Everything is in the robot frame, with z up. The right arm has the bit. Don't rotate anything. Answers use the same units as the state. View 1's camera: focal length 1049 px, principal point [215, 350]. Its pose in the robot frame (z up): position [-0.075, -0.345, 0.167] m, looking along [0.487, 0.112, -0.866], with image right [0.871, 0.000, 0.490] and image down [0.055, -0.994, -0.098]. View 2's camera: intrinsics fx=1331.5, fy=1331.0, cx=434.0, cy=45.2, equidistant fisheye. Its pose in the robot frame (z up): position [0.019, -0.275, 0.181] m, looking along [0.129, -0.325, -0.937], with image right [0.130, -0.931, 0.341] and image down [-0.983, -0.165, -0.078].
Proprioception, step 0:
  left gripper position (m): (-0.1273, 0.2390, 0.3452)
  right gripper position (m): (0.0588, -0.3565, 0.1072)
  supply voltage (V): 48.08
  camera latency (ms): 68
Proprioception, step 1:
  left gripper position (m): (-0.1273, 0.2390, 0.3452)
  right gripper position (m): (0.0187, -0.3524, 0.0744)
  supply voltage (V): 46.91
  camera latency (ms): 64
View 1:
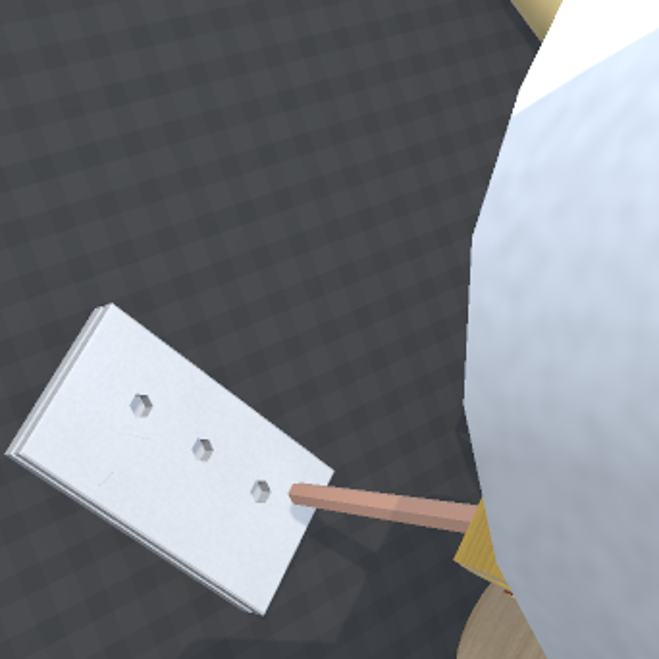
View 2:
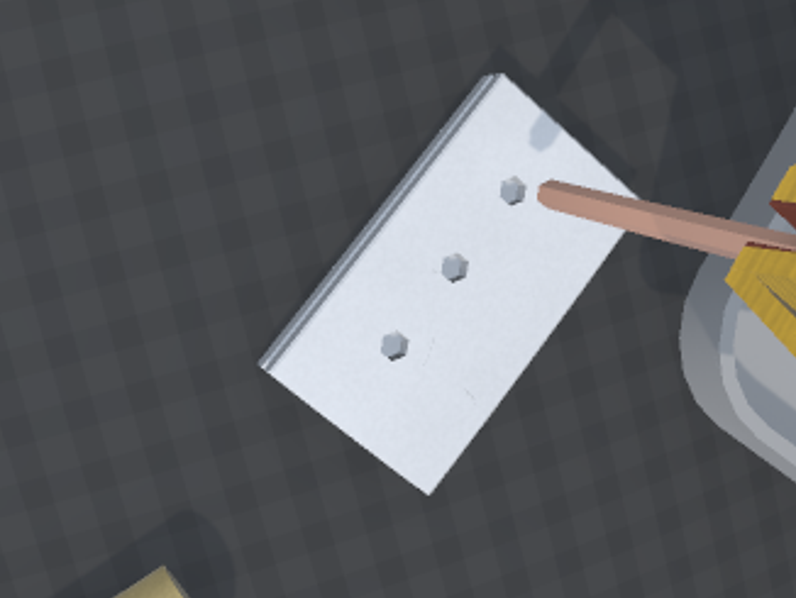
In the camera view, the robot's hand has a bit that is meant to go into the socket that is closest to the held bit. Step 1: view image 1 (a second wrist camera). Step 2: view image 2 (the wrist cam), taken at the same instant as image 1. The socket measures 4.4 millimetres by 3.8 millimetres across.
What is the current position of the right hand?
(0.0187, -0.3524, 0.0744)

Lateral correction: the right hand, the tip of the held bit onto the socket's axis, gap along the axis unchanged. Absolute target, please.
(0.0188, -0.3523, 0.0744)
